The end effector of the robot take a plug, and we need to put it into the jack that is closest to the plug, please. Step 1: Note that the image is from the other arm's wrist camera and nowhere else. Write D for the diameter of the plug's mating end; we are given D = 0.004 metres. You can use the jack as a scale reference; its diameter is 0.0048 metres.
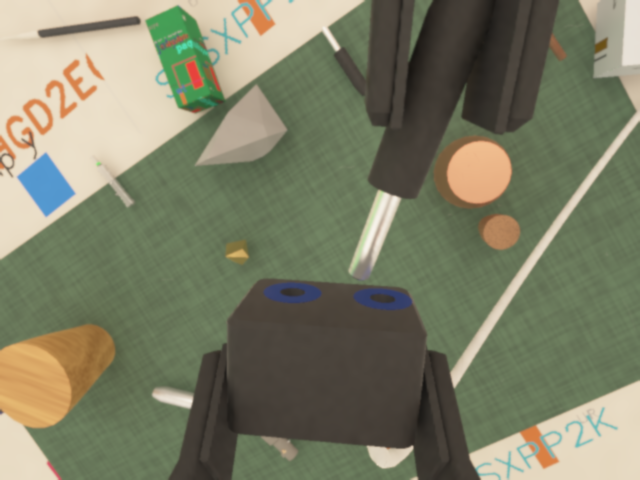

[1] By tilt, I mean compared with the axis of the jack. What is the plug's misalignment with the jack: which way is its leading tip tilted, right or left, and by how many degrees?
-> Left, 15.4 degrees
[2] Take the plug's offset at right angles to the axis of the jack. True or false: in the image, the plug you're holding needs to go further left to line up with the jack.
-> False
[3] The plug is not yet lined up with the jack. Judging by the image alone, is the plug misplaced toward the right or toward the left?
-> Toward the left
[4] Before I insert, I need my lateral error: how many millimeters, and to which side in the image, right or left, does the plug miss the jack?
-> 5 mm, left
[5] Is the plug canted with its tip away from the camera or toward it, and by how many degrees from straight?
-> Tip away from the camera, 13.5°
